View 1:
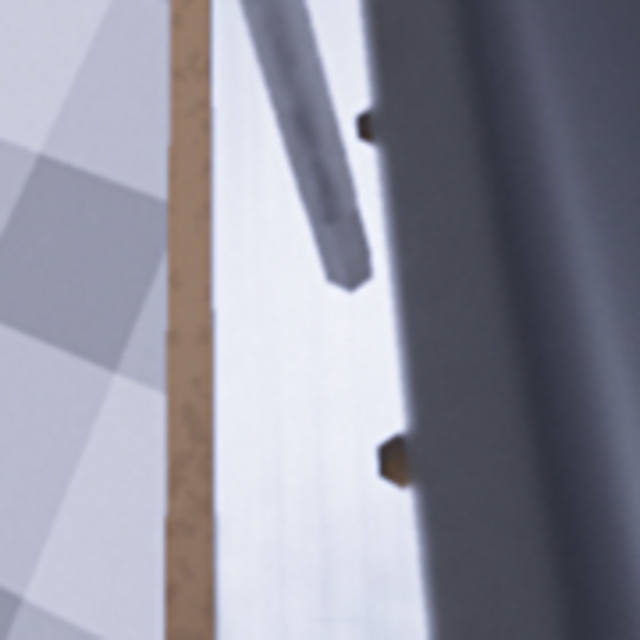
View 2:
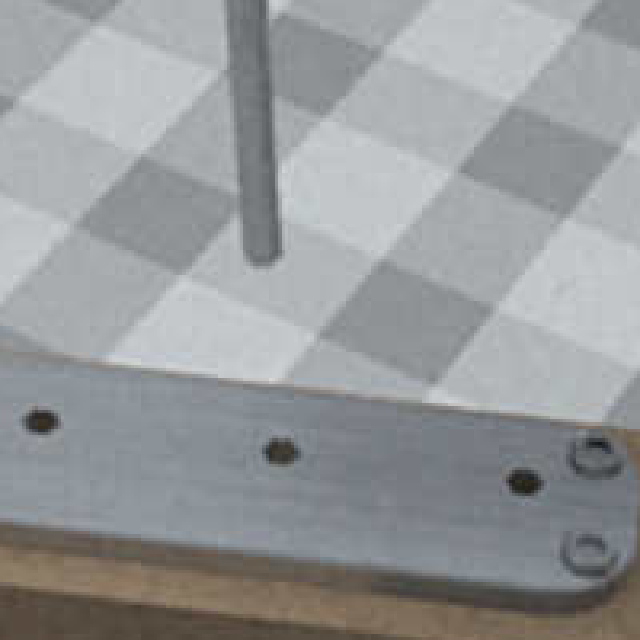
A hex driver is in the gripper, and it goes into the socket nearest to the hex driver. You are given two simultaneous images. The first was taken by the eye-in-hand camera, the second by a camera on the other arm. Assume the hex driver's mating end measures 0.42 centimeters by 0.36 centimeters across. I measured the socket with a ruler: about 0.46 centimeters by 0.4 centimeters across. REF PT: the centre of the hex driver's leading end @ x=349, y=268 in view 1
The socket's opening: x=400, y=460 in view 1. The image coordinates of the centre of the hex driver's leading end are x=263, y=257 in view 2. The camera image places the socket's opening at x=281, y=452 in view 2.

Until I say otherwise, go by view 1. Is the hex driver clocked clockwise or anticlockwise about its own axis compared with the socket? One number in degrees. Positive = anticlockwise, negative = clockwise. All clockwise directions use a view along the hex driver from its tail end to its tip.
3

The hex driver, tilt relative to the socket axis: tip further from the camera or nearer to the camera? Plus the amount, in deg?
nearer, 5 degrees

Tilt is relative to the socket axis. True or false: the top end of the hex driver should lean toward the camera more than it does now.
True

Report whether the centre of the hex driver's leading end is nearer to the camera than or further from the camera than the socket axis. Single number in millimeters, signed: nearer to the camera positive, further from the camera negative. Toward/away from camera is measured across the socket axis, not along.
-3
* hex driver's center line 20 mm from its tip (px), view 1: x=305, y=114
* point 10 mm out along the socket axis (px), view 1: x=384, y=415
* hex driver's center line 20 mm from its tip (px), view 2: x=252, y=103
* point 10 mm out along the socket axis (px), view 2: x=285, y=390
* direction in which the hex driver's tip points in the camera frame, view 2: [0.07, 0.60, 0.80]
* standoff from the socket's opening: 29 mm
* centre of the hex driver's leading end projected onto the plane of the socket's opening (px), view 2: x=251, y=447
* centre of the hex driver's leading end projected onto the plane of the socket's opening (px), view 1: x=398, y=414

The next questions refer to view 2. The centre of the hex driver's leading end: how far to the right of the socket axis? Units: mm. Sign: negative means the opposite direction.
-3

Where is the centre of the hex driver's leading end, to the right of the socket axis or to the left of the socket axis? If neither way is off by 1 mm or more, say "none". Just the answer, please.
left

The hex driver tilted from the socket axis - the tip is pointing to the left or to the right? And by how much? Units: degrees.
right, 5 degrees

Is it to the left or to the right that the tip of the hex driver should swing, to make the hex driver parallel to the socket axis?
left
